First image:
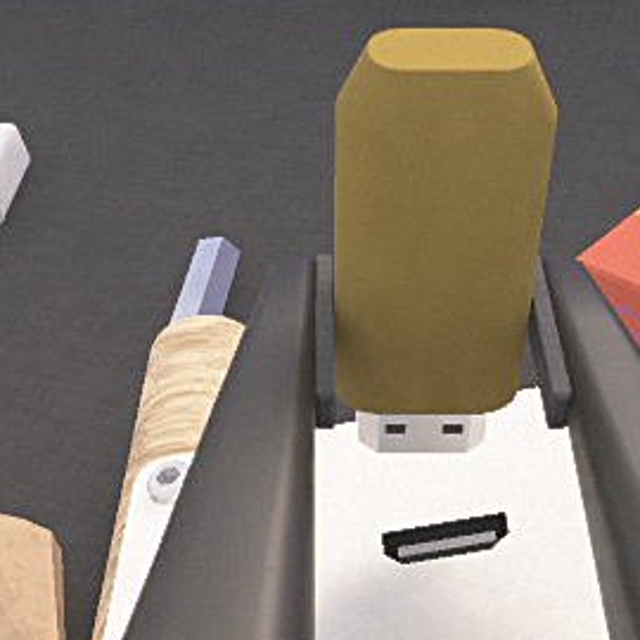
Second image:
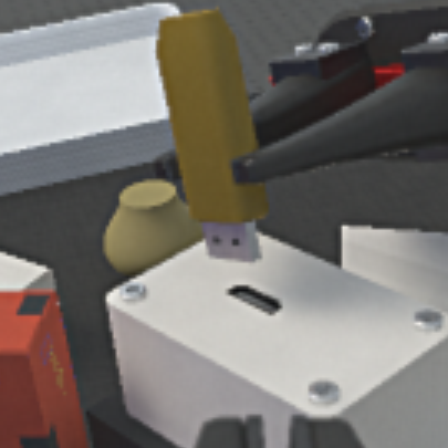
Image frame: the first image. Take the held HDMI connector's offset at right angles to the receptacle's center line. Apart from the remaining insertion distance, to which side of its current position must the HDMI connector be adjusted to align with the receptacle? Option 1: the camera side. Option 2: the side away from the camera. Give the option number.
1

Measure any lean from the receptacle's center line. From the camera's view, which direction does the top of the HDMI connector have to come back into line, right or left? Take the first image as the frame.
Left

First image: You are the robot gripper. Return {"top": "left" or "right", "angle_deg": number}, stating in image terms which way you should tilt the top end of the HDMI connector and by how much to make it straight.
{"top": "left", "angle_deg": 14}

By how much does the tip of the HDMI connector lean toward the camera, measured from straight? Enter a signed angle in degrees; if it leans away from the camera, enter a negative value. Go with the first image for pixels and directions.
-8°

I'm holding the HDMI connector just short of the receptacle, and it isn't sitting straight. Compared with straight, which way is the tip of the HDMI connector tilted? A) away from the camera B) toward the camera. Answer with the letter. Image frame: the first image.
A

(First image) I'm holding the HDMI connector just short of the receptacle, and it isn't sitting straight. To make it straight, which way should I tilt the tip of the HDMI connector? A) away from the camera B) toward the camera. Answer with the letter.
B
